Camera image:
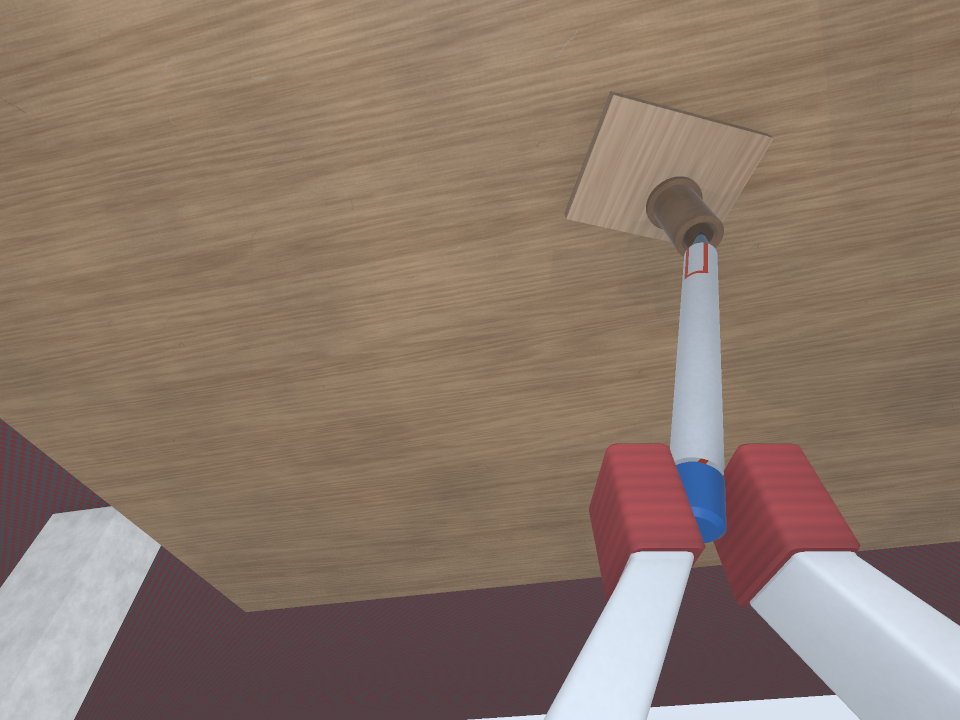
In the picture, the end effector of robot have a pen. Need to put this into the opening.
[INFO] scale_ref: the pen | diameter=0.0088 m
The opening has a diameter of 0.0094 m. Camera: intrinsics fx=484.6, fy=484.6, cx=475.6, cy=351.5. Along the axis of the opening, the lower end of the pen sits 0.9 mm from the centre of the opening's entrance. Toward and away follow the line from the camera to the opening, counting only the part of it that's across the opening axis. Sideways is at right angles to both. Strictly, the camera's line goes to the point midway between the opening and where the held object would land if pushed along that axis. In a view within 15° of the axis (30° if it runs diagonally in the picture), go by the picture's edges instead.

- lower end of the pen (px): (701, 233)
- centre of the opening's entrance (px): (699, 237)
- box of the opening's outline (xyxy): [684, 224, 714, 250]
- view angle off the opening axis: 37°
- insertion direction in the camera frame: [-0.01, -0.65, 0.76]
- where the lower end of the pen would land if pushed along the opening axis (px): (700, 231)
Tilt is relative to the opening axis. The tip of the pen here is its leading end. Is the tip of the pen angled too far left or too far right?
Too far right
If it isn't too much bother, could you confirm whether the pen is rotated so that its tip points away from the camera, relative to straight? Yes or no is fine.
Yes
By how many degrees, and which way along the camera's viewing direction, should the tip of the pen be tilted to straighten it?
16° toward the camera
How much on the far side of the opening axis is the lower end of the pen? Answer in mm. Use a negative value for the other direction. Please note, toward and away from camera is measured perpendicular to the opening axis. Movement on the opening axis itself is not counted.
-2
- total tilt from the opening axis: 21°
